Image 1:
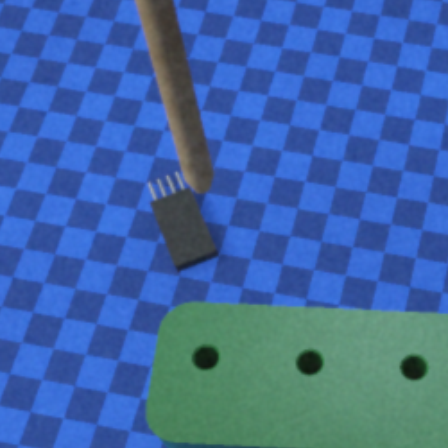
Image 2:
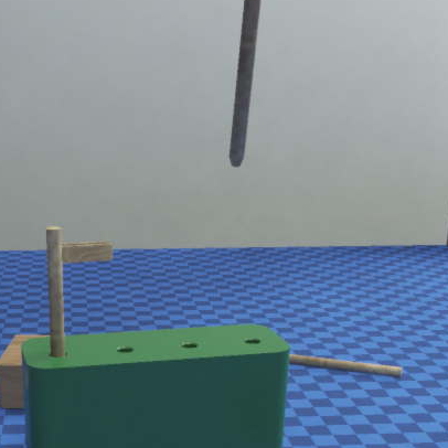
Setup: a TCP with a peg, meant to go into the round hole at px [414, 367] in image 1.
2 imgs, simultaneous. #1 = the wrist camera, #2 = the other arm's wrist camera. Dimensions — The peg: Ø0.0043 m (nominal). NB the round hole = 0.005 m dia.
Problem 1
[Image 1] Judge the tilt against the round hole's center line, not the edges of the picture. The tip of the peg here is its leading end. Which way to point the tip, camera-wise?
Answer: Away from the camera.
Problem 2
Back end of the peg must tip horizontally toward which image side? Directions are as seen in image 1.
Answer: Left
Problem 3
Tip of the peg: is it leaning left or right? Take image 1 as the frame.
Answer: Left.
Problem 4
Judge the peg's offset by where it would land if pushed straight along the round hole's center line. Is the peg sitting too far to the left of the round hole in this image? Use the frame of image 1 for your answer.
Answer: Yes
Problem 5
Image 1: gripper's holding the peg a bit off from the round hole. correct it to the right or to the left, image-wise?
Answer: to the right
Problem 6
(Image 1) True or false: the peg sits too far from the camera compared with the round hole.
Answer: True
